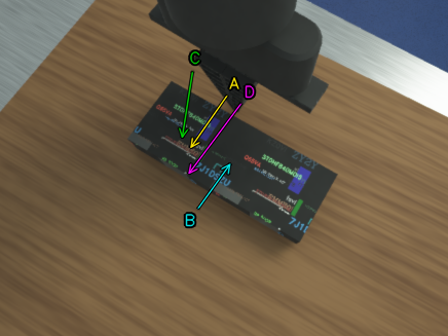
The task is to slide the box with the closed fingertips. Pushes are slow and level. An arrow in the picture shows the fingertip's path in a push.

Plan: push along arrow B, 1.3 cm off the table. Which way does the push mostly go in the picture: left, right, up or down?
up

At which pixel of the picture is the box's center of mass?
[232, 161]

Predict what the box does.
It slides along with almost no turn.
